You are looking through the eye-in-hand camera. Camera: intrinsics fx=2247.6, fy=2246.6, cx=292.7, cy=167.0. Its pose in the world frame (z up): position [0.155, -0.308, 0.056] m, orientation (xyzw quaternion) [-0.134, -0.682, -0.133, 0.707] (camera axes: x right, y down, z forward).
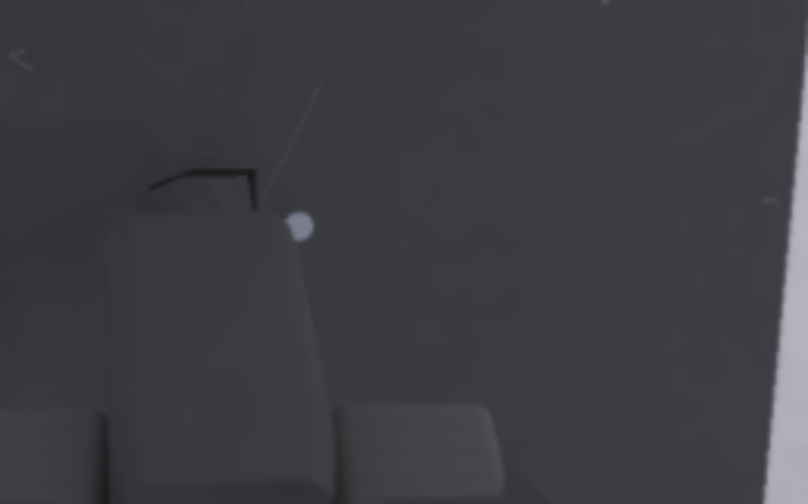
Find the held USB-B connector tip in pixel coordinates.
(193, 230)
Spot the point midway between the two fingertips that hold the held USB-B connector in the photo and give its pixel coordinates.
(218, 461)
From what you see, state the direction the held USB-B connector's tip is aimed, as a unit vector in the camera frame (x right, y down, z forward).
[-0.08, -0.35, 0.93]
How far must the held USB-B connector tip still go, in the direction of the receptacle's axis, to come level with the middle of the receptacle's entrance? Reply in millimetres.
3.6 mm
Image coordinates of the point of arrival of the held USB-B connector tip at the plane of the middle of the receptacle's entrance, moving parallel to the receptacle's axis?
(193, 210)
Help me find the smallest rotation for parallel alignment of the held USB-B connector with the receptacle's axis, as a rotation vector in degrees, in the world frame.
[0, 3, 1]
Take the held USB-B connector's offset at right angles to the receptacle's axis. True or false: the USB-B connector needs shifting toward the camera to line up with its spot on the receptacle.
False
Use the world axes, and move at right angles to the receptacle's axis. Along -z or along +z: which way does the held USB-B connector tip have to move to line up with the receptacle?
+z
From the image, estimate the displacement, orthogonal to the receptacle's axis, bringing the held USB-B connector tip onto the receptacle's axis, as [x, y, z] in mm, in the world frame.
[0.0, 1.2, 0.6]
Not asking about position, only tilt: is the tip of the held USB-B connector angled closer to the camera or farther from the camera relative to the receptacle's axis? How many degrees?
1° farther
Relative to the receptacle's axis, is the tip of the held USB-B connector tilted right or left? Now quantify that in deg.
3° left
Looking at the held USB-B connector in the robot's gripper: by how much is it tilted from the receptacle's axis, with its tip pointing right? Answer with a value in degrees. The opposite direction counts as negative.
-3
